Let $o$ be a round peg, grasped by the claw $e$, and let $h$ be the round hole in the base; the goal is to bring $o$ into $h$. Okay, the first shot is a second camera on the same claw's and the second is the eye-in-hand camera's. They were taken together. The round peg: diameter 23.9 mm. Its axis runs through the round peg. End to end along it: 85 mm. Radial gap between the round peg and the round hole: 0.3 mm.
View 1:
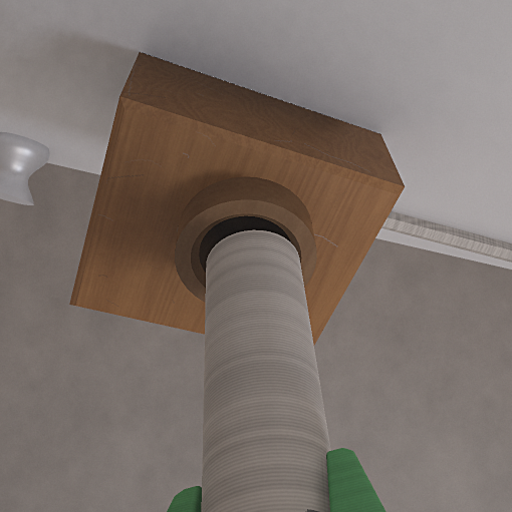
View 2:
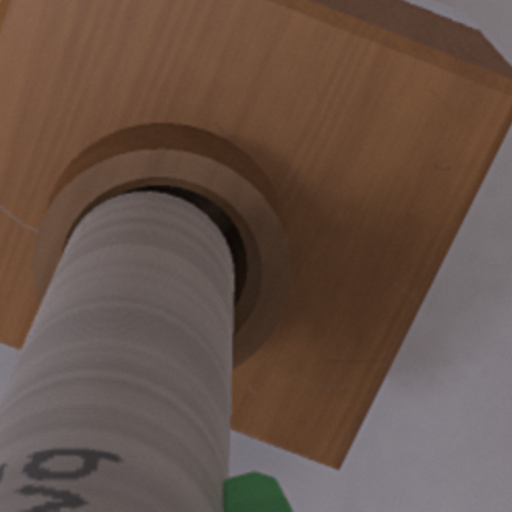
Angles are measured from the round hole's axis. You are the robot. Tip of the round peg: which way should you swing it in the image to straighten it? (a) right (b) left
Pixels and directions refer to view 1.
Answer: a
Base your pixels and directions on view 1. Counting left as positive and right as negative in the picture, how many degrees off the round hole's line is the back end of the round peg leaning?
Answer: -1.7°
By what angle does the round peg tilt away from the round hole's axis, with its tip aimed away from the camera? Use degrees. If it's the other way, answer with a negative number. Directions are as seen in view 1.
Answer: -4.8
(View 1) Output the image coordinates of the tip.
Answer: [253, 266]
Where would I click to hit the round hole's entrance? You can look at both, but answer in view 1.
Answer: [246, 259]
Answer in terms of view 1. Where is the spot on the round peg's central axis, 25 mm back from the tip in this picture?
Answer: [258, 343]
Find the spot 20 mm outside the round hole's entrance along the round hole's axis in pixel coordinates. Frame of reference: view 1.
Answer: [247, 313]
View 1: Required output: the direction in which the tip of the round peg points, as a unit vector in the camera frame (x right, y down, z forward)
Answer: [-0.10, -0.63, 0.77]
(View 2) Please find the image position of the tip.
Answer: [147, 274]
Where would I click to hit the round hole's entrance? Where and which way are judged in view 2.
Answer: [160, 271]
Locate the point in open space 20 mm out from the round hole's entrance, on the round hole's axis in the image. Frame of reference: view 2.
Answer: [153, 345]
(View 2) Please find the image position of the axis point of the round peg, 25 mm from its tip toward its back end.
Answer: [130, 355]
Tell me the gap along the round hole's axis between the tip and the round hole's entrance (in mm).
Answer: 2.1 mm
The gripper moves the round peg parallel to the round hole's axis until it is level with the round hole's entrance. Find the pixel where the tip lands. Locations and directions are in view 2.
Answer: [148, 268]
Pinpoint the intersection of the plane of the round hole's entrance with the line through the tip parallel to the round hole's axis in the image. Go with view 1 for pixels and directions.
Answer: [253, 261]
